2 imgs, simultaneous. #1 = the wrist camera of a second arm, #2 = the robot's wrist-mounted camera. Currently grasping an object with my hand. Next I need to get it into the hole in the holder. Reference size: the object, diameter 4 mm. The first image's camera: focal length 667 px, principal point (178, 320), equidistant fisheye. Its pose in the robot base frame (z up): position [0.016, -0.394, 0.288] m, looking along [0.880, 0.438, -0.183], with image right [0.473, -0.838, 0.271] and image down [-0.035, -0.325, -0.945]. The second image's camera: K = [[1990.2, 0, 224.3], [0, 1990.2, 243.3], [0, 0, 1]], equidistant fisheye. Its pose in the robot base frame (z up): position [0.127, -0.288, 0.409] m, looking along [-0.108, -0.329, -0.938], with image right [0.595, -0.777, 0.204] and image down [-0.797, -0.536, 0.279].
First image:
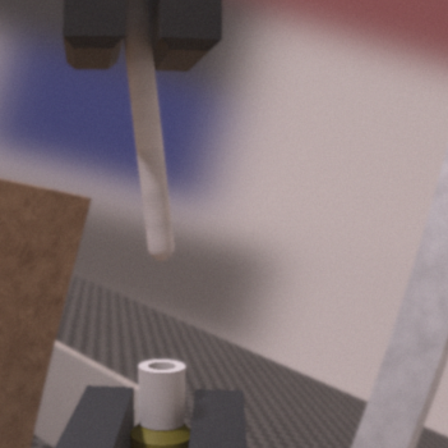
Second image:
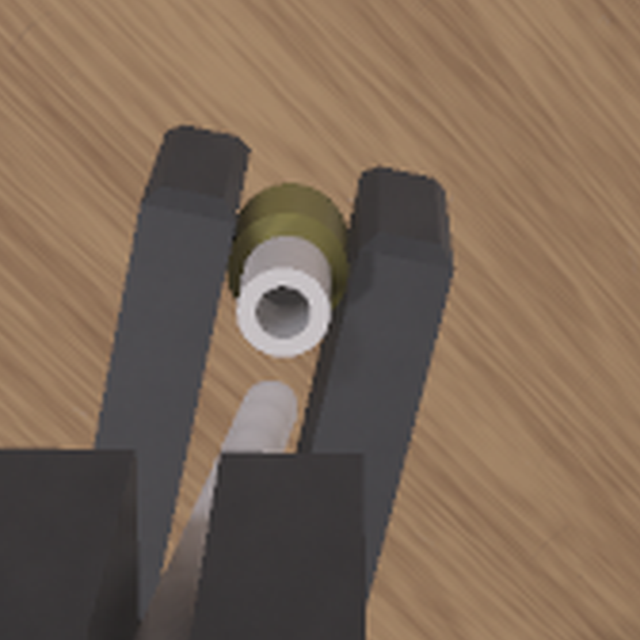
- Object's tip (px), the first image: (162, 259)
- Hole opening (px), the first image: (162, 365)
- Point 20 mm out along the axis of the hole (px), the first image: (162, 240)
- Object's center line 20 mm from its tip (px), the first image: (147, 129)
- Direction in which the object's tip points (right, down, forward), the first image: [0.11, 0.96, 0.28]
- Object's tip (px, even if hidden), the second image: (274, 397)
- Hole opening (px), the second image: (283, 312)
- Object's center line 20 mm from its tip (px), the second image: (223, 518)
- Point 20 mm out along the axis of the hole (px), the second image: (274, 398)
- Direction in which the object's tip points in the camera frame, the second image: [0.18, -0.31, 0.93]
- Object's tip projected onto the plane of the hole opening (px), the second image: (281, 324)
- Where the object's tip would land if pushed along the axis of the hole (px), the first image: (162, 367)
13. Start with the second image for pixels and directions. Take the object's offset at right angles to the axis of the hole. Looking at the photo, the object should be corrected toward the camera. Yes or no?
Yes
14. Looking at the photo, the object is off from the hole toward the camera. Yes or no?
No
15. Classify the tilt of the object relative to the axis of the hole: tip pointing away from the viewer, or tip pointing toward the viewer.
Toward
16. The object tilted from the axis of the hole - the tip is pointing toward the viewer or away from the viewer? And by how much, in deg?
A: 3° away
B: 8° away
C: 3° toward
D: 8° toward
C
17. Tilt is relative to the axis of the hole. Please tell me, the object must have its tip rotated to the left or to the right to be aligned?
To the left.
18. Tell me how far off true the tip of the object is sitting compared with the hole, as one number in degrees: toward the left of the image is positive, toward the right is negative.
-7°
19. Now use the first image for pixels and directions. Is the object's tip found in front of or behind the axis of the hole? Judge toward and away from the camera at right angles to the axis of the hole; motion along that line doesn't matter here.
In front
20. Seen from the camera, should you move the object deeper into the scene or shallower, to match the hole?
Deeper
